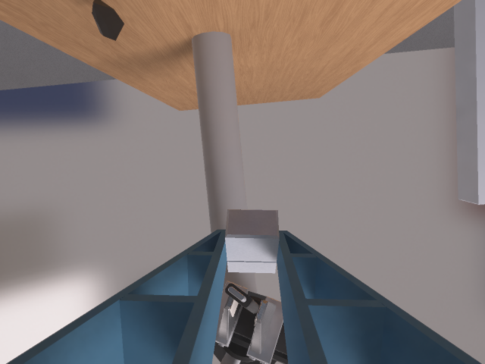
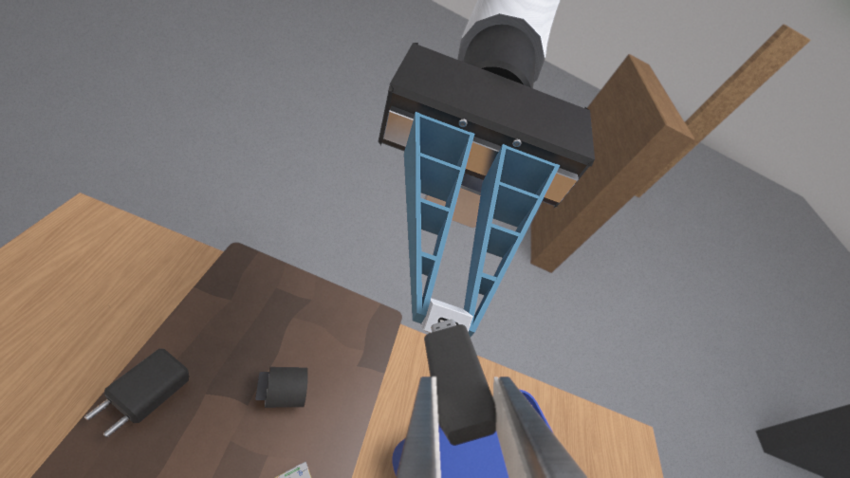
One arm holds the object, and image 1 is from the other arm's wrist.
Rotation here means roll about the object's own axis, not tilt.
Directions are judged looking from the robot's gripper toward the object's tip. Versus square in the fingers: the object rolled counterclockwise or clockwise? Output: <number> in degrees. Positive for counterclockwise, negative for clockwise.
+15
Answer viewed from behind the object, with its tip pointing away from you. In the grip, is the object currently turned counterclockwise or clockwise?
Counterclockwise
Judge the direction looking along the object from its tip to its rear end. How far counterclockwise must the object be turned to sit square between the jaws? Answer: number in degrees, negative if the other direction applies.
+15
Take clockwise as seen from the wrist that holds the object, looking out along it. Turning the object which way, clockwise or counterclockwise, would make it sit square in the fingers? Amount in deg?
Clockwise, 15°
